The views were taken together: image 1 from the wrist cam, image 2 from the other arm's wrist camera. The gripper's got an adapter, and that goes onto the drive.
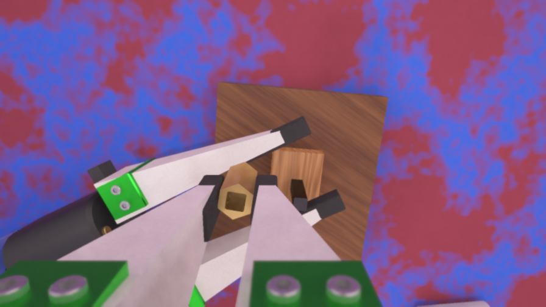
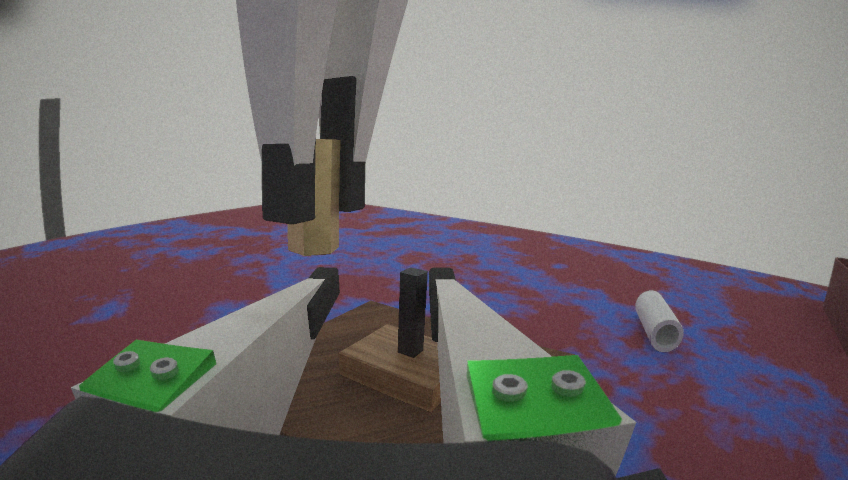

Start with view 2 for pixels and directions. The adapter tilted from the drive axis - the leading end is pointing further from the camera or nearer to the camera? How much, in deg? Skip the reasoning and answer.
0°

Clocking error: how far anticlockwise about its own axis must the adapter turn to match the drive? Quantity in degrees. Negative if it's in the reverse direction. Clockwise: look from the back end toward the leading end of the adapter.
5

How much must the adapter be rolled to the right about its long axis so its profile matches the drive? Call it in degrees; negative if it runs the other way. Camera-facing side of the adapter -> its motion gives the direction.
5

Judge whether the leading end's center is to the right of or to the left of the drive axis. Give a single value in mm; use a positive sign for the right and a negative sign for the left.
-28.1

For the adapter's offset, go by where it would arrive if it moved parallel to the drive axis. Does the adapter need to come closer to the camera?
No.

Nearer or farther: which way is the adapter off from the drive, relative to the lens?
Nearer
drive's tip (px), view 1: [300, 204]
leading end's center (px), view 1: [242, 176]
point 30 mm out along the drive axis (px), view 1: [306, 235]
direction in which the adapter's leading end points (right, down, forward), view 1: [0.00, -0.25, 0.97]
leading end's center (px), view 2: [313, 249]
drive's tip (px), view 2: [414, 271]
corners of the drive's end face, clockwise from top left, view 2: [399, 272], [410, 267], [428, 271], [417, 276]
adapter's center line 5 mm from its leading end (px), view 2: [313, 230]
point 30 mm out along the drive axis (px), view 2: [418, 171]
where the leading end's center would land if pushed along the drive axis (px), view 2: [314, 284]
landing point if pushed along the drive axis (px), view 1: [244, 169]
